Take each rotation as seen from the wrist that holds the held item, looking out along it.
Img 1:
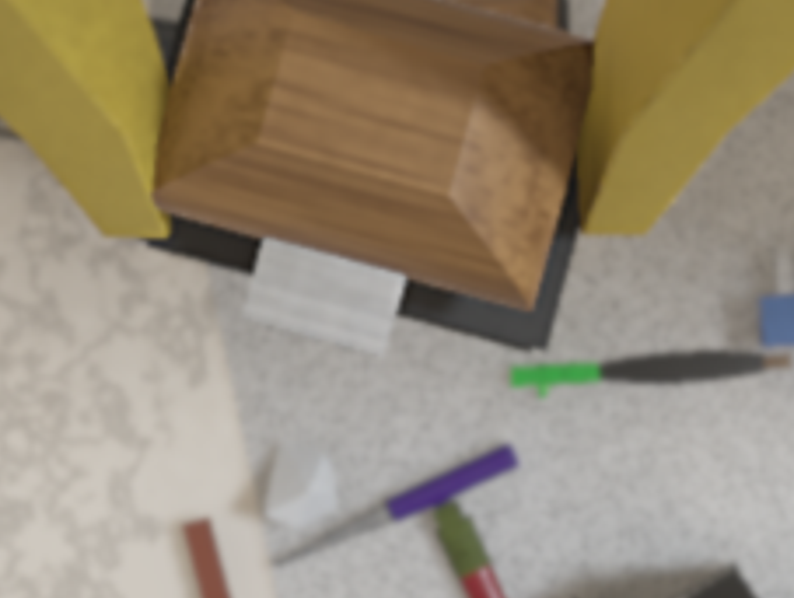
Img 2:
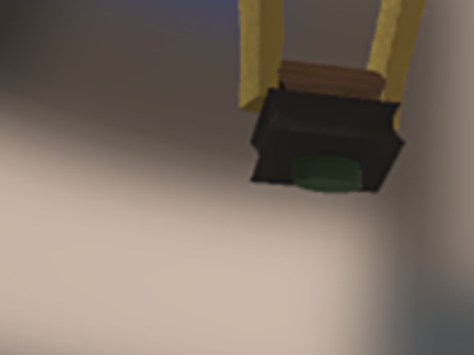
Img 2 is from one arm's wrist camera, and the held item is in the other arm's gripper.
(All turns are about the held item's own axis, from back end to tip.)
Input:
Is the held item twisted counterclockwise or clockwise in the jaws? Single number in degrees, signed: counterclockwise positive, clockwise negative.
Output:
-16

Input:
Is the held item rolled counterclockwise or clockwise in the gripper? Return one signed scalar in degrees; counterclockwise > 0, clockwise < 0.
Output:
-16
